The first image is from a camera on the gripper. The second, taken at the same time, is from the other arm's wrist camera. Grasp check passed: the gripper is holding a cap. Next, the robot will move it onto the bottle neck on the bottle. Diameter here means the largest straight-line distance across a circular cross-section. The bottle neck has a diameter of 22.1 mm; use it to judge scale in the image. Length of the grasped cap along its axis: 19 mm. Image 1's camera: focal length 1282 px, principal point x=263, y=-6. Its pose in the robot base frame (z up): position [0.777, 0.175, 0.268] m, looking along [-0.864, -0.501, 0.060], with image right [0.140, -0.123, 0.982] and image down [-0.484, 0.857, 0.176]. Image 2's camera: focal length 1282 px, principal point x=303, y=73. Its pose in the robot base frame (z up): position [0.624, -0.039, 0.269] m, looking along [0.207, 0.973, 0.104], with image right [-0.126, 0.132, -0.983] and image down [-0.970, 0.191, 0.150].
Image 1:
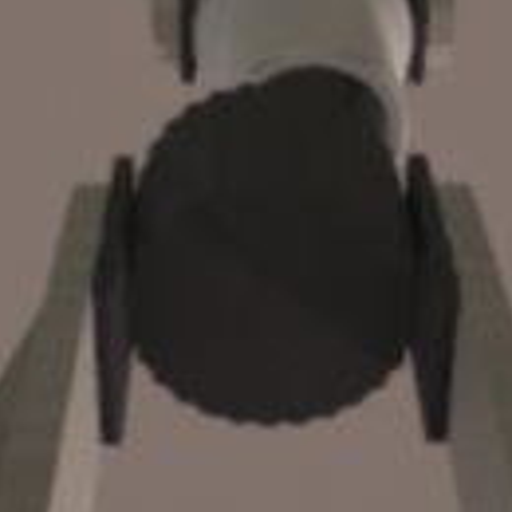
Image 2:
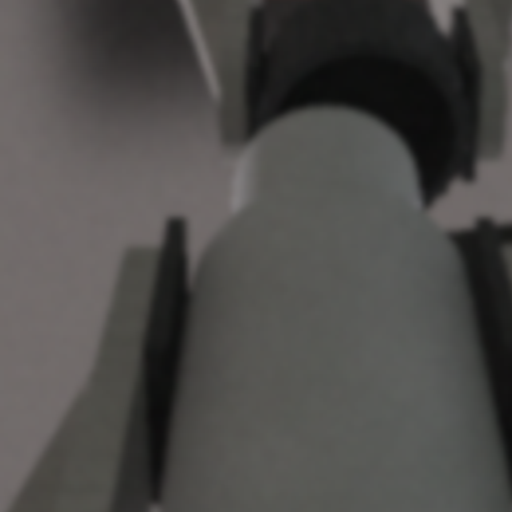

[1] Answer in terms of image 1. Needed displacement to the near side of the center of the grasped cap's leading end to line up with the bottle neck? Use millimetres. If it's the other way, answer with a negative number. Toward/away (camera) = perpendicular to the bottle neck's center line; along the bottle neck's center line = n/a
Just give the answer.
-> -0.5
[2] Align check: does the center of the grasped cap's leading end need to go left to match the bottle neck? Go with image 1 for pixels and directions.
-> no
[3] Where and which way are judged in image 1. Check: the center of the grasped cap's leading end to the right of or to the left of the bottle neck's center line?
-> left
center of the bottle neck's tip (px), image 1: x=312, y=135
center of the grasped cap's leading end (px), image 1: x=269, y=197
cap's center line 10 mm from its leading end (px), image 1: x=271, y=252
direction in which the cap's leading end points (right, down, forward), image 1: [-0.02, -0.40, 0.92]
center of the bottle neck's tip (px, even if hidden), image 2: x=325, y=187
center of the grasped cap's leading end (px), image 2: x=364, y=137
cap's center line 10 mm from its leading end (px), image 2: x=361, y=103
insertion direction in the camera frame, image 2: [0.00, 0.41, -0.91]
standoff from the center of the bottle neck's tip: 13.0 mm
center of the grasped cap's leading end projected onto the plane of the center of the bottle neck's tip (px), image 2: x=368, y=186
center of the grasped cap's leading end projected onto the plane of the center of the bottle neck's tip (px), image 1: x=267, y=134
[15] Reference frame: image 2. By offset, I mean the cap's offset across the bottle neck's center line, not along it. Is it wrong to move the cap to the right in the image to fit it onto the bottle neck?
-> Yes
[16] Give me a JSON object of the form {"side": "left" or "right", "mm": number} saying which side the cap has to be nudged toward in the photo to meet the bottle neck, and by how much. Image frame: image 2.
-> {"side": "left", "mm": 5.2}
